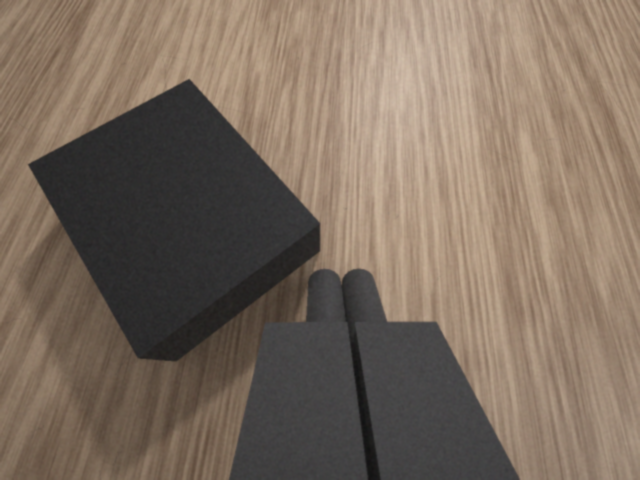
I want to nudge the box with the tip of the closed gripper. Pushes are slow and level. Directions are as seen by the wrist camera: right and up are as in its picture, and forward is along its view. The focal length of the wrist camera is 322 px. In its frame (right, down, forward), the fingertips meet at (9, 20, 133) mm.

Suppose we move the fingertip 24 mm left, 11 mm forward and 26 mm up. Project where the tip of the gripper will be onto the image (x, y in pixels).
(284, 226)

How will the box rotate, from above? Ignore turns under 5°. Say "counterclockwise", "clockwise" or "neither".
counterclockwise

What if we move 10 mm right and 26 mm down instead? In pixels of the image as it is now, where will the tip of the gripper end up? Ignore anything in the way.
(364, 351)

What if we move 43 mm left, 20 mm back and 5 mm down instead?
(220, 312)
